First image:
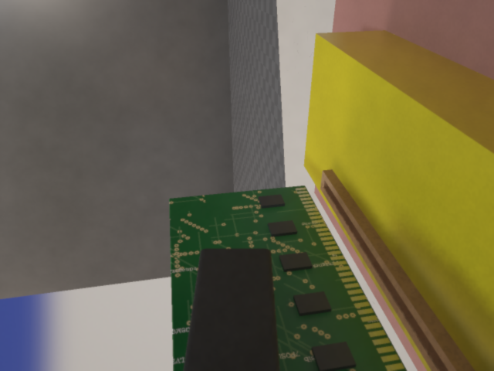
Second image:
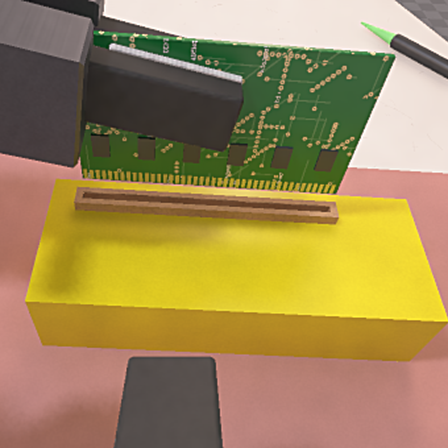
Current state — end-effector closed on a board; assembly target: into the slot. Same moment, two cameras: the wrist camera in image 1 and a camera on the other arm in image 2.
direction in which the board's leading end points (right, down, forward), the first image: [0.98, -0.09, 0.15]
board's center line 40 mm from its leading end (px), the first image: [197, 298]
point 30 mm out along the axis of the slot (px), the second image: [218, 125]
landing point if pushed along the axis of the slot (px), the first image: [379, 273]
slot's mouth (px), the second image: [208, 202]
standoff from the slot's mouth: 7.0 mm
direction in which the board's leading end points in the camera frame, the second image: [-0.06, 0.55, 0.84]
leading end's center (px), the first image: [354, 276]
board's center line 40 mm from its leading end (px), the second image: [227, 66]
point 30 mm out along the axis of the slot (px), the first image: [267, 288]
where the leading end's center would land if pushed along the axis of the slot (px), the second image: [208, 201]
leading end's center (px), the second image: [210, 185]
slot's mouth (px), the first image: [380, 272]
